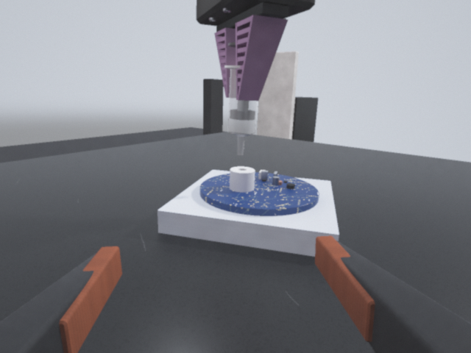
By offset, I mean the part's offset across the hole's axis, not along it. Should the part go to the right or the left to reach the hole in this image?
The right
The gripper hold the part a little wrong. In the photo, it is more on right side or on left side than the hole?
Left side
